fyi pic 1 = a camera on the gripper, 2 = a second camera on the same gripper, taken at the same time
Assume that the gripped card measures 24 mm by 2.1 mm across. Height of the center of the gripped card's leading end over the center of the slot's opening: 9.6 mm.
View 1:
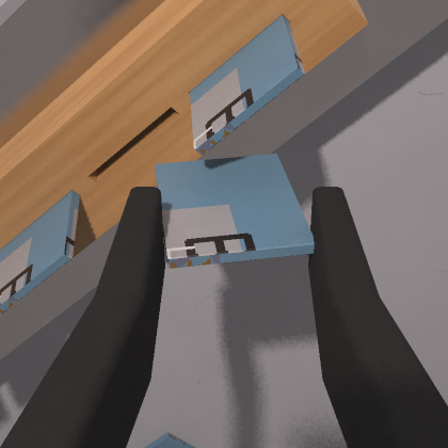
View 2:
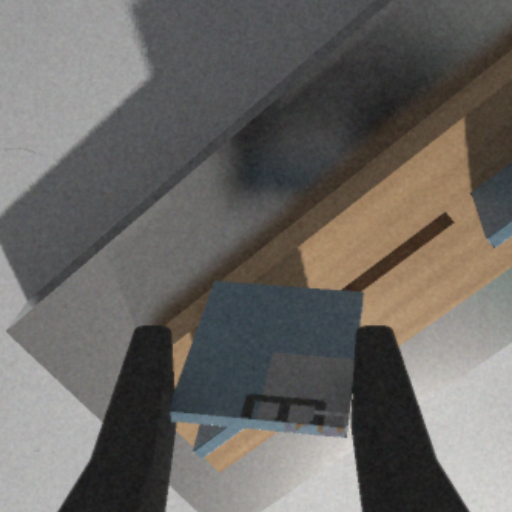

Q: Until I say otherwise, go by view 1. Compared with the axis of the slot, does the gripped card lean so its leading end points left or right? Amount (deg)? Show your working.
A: Leading end at (216, 163)
30 mm back along its center line: (241, 249)
If it were straight, that would be at (228, 271)
The difference has a component of 12.5 px right
At about 6.11 px/mm, that's 12.5 / 6.11 = 2.0 mm
Its back end leans asin(2.0 / 30) = 4° that way, so its leading end points left
Answer: left, 4°
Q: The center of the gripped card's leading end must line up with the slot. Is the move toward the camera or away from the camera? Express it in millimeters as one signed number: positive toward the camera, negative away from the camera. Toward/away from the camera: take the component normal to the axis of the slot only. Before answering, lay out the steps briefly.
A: View 1: leading end at (216, 163), slot at (132, 146)
View 2: leading end at (288, 291), slot at (391, 260)
Let g be the gap along the axis, d the offset away from view 1's camera, and s the offset to the right in view 1
s ≈ 16.5 mm
In view 1 it looks 2.8 mm out along the axis: 0.58 g + 0.81 d - 0.07 s = 2.8
In view 2 it looks 3.5 mm out along the axis: 0.4 g - 0.91 d - 0.13 s = 3.5
Solving: g = 9.6 mm, d = -2.0 mm
Answer: -2.0
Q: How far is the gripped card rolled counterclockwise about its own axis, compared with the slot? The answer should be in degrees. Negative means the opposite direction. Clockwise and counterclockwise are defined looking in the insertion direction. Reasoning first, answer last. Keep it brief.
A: Across its leading end, its midline runs from (154, 168) to (276, 157)
Matched to the slot, that would run from (172, 202) to (261, 122)
So it's rolled about 42° clockwise
Answer: -42
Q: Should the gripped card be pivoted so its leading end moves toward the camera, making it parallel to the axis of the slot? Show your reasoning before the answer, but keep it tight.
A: If it were straight, the gripped card would be seen about 37° from end-on
It's seen about 29° from end-on
Its back end leans 37 - 29 = 8° toward the camera, so its leading end points away from the camera
Answer: yes
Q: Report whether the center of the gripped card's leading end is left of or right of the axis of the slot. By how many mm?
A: right, 16.5 mm
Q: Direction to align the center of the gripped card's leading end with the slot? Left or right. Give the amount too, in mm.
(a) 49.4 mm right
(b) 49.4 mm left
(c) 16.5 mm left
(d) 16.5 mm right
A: c
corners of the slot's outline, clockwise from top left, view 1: (87, 176), (171, 106), (179, 114), (96, 183)
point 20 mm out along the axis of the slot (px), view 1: (130, 208)
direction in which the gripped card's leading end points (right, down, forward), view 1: [-0.16, -0.44, 0.88]
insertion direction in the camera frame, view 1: [-0.09, -0.57, 0.81]
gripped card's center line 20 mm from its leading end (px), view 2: (269, 368)
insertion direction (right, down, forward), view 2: [0.09, -0.41, 0.91]
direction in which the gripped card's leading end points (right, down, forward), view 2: [0.16, -0.53, 0.83]
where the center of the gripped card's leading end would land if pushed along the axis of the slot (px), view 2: (292, 266)
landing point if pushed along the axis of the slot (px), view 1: (213, 135)
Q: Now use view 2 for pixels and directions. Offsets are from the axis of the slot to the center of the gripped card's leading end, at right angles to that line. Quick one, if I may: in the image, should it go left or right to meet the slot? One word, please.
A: right
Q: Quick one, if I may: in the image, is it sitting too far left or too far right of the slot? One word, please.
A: left
